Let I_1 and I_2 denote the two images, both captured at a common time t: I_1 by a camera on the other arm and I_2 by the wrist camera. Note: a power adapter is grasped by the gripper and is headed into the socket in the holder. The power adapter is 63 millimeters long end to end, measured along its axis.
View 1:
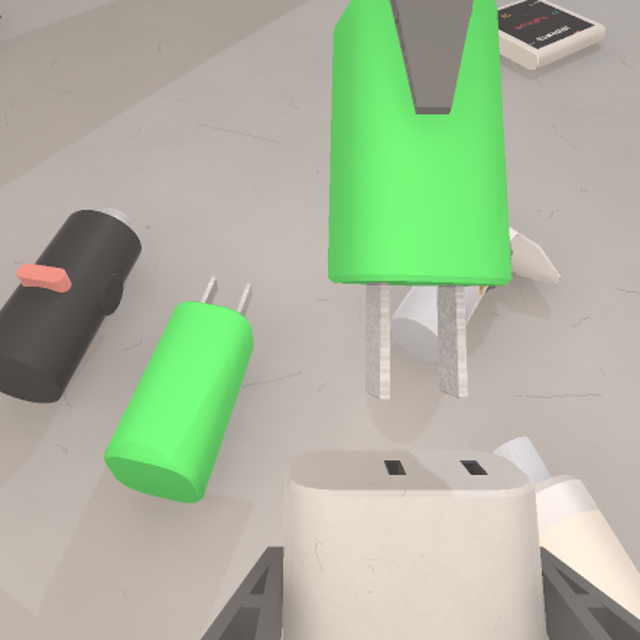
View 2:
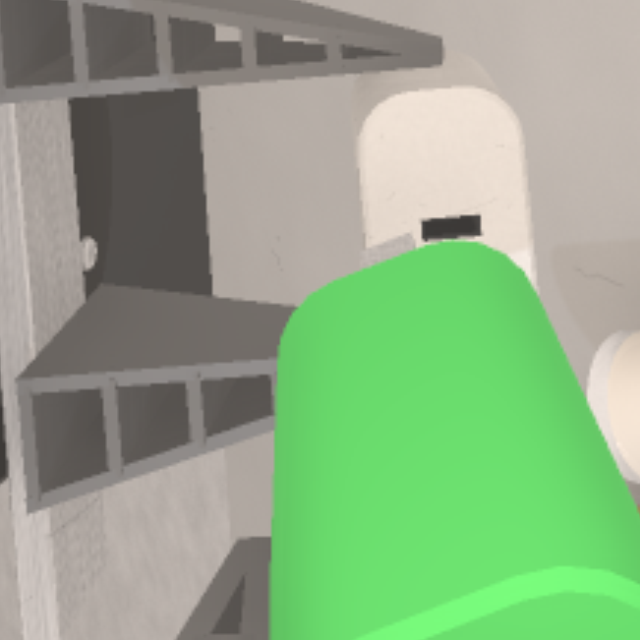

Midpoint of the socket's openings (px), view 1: (433, 467)
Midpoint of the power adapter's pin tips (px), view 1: (415, 396)
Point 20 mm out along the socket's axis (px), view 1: (428, 337)
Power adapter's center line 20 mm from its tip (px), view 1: (414, 264)
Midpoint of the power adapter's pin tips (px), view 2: (406, 297)
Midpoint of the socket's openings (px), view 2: (455, 278)
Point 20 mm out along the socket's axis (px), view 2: (482, 358)
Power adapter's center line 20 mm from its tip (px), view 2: (427, 395)
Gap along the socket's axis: 11.9 mm
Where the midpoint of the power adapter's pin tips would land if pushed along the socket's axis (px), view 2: (397, 254)
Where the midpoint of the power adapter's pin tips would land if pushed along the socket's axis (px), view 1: (419, 482)
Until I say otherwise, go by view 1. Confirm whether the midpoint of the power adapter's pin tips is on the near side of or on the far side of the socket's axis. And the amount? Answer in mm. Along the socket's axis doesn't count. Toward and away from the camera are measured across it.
7.6 mm to the near side
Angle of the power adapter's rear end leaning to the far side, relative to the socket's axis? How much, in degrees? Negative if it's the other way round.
0
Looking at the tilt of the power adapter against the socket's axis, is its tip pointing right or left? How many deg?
1° left
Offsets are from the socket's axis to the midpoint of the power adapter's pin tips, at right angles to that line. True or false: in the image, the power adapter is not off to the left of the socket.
False
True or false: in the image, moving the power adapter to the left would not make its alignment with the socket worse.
False
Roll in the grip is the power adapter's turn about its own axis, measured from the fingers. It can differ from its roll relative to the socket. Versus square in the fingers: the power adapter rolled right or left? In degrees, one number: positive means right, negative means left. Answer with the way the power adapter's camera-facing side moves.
21
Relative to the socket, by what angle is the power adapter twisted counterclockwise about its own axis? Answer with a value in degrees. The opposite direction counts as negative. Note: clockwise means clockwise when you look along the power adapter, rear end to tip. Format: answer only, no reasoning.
16
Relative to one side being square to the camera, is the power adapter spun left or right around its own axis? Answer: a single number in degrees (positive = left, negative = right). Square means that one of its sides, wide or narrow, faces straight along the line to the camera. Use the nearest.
-25
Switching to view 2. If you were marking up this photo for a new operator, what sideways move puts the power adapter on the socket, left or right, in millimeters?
Right, 6.4 mm
